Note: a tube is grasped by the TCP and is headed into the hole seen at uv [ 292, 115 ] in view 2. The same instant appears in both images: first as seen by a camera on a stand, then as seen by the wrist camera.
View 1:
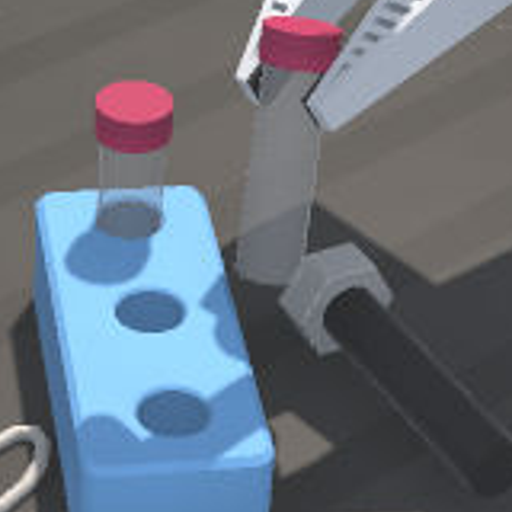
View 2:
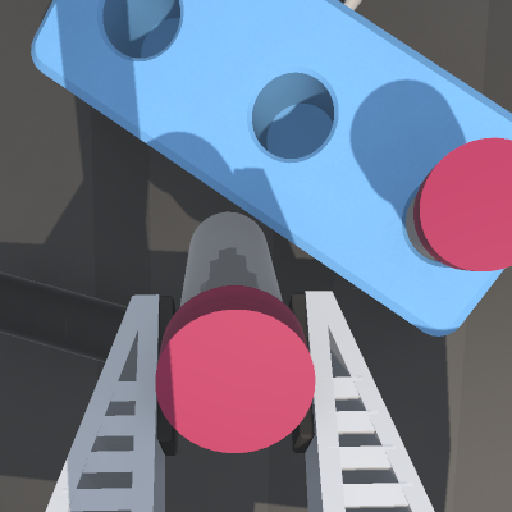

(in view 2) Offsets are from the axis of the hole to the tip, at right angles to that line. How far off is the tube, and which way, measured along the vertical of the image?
30.3 mm toward the bottom
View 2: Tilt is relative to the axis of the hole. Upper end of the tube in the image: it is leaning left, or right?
right
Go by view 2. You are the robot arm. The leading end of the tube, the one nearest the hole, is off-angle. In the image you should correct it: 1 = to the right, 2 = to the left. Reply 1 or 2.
1
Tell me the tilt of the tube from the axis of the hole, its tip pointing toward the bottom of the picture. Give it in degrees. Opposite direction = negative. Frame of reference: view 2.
-16
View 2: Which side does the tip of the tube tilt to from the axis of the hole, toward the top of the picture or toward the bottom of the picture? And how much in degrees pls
16° up
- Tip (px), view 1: [267, 275]
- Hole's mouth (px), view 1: [150, 309]
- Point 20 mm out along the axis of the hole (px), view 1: [153, 248]
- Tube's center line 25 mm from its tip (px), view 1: [279, 188]
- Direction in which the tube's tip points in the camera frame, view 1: [-0.14, 0.97, 0.21]
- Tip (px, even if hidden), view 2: [228, 250]
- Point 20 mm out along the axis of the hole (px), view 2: [284, 93]
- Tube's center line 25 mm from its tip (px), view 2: [230, 283]
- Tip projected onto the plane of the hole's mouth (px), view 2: [231, 250]
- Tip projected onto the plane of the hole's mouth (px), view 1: [266, 290]
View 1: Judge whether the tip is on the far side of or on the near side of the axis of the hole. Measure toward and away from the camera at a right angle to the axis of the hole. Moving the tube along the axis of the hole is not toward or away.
Far side
